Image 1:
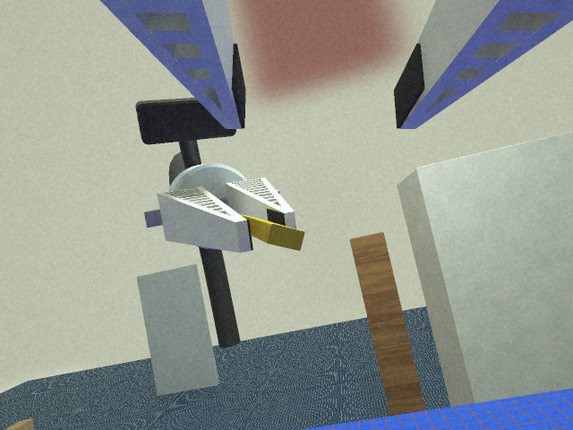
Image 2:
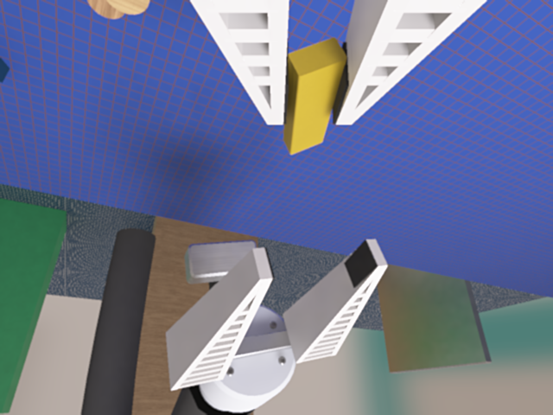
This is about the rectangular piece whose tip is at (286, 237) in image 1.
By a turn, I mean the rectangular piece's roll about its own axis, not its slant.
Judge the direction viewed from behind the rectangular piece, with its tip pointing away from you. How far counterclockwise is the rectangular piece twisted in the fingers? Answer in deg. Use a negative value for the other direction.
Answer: 24
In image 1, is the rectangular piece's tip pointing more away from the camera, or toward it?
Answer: toward
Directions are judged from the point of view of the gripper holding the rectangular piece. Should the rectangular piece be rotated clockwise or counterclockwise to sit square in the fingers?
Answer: clockwise
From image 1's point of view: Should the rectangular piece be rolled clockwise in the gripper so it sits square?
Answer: no
